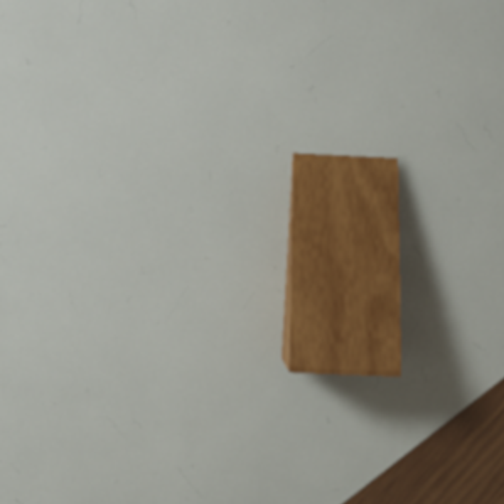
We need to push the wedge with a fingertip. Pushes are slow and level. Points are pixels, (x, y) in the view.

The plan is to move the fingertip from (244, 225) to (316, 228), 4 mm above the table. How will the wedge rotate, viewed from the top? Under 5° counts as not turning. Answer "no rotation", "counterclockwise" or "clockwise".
clockwise
